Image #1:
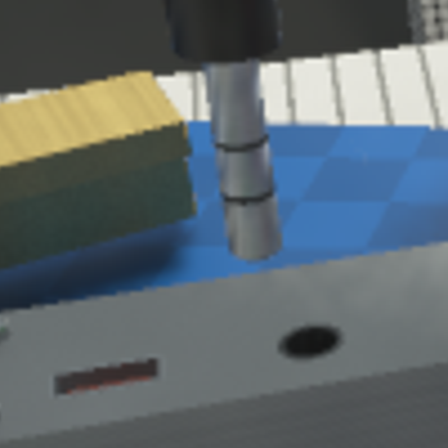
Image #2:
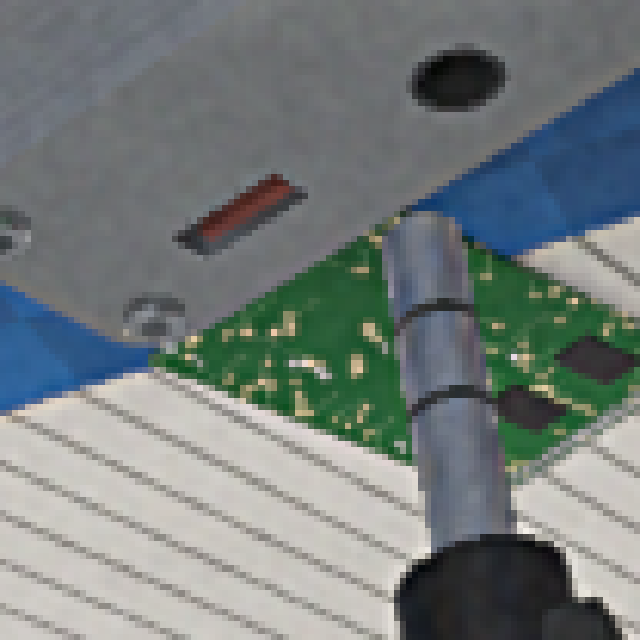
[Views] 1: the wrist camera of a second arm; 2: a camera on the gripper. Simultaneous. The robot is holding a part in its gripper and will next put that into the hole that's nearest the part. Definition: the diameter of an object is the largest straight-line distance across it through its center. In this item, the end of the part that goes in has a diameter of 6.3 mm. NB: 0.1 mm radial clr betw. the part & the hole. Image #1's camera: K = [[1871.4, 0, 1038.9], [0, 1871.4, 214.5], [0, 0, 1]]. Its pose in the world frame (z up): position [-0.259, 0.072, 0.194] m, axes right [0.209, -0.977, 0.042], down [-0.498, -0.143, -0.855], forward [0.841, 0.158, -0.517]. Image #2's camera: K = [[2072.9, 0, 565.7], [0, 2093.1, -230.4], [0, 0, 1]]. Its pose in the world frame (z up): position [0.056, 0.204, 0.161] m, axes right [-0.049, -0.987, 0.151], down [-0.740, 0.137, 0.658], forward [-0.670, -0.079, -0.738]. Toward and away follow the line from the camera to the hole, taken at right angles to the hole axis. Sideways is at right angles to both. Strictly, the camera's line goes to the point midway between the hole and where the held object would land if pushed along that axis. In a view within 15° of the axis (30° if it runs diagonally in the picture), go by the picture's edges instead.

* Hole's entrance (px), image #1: (310, 342)
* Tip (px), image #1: (256, 252)
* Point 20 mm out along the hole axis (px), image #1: (285, 212)
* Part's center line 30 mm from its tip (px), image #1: (226, 41)
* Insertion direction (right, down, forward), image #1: [-0.04, 0.86, 0.52]
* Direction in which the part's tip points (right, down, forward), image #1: [-0.09, 0.86, 0.51]
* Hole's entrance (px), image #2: (458, 80)
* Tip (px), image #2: (419, 229)
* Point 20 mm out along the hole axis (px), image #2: (487, 281)
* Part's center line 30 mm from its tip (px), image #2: (482, 583)
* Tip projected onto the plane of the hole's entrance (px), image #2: (403, 95)
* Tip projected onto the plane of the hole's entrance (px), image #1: (274, 340)
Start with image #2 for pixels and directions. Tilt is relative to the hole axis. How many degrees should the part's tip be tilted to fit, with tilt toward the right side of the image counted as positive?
3°
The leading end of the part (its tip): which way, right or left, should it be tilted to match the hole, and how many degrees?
Right, 3°
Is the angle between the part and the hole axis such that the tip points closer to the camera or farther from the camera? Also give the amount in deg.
Farther, 1°
